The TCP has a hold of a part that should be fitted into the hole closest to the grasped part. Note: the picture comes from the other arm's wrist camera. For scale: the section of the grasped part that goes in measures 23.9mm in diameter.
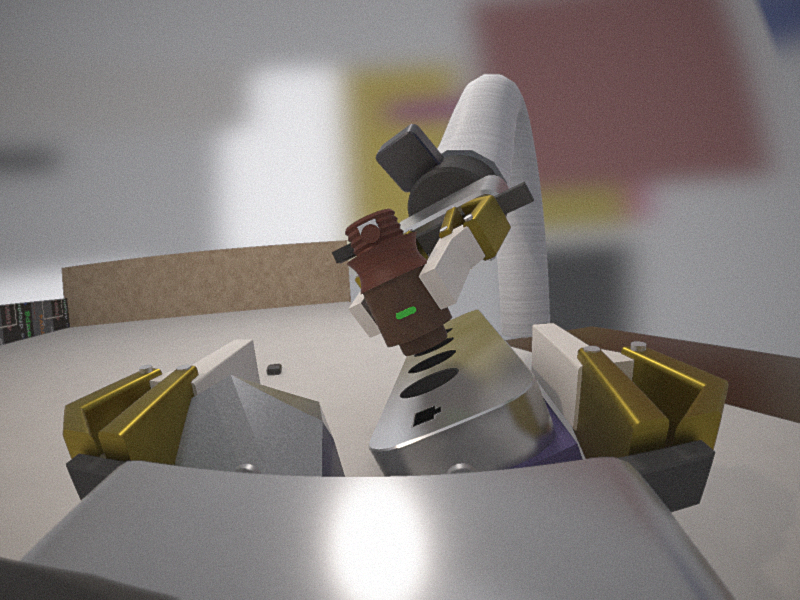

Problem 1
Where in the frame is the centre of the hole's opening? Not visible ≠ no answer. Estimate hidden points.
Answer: (431, 361)

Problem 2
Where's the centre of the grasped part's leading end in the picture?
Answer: (426, 345)

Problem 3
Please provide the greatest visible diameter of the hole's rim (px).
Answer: 51

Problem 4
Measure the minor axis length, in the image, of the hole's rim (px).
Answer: 10

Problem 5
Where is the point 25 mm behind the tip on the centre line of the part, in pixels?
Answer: (404, 299)

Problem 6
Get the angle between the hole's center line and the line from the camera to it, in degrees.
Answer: 79

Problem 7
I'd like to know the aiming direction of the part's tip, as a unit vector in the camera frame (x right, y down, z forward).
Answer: [0.42, 0.91, 0.04]

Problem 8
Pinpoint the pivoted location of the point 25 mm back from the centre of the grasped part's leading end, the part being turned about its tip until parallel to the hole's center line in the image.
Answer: (404, 299)

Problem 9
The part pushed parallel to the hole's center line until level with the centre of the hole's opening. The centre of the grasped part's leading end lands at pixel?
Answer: (432, 359)

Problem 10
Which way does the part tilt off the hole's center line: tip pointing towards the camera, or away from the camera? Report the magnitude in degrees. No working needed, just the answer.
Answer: 0°

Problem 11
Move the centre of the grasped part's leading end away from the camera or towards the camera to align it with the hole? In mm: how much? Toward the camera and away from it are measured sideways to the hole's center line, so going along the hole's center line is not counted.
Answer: Hard to tell from this view: somewhere between 7.0 mm towards and 4.0 mm away. A closer look or another angle would help.

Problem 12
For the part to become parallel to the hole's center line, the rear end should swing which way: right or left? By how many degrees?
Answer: 0°
